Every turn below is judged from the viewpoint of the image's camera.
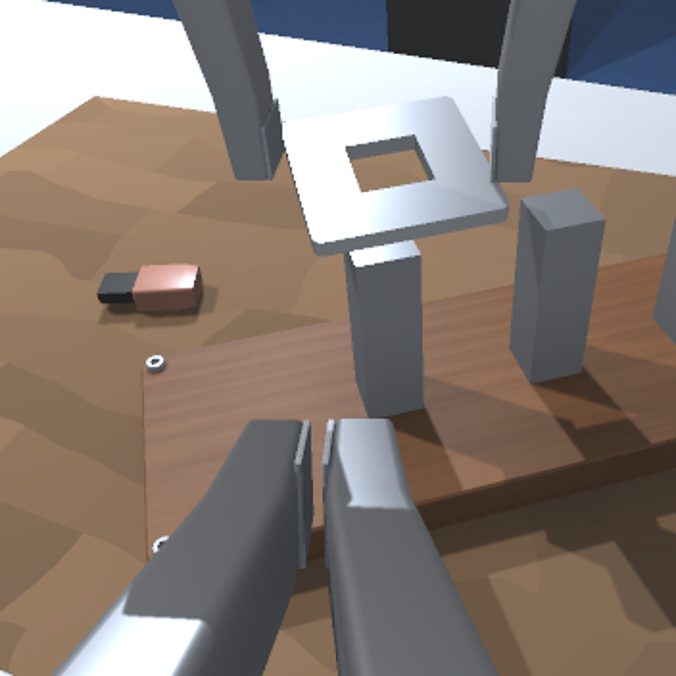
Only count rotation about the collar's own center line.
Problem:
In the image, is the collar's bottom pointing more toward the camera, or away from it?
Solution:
away

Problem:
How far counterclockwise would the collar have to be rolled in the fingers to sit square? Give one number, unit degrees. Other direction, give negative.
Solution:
-20
